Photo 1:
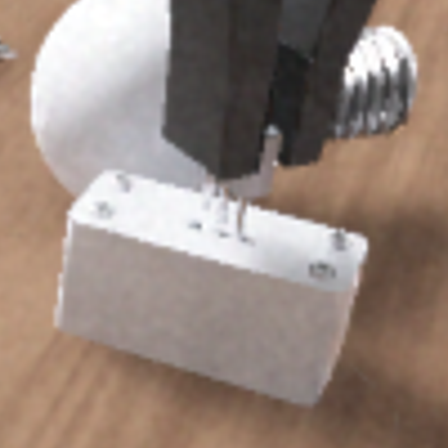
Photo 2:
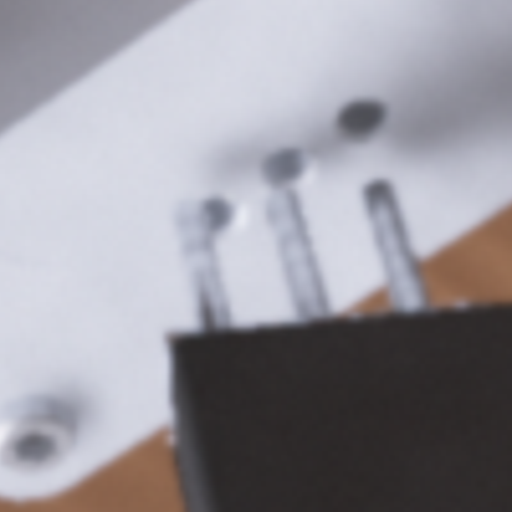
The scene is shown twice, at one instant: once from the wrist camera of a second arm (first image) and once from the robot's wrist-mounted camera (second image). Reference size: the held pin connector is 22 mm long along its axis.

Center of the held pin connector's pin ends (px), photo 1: x=221, y=221
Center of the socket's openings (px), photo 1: x=222, y=232
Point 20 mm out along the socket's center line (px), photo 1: x=240, y=139
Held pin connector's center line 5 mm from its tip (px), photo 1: x=225, y=199
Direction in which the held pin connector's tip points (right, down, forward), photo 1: [-0.04, 0.82, 0.57]
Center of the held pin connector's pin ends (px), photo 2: x=283, y=202
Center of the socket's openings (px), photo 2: x=289, y=170
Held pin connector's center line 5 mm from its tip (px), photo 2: x=304, y=281
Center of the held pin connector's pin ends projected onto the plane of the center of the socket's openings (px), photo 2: x=274, y=172
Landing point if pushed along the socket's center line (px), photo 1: x=219, y=230
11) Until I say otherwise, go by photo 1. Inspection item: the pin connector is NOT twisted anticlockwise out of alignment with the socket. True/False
True
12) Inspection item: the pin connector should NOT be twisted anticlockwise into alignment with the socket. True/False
False
